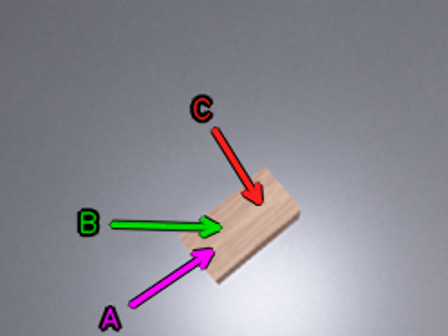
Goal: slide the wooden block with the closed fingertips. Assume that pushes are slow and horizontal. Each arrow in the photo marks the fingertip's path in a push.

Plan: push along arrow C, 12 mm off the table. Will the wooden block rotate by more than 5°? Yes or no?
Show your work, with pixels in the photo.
The push goes from (215, 130) to (259, 201).
In the photo, it goes mostly down.
The center of mass is at (241, 227).
The push's line passes right of the center of mass.
Pushing down, right of the center of mass, turns it clockwise.
Answer: Yes
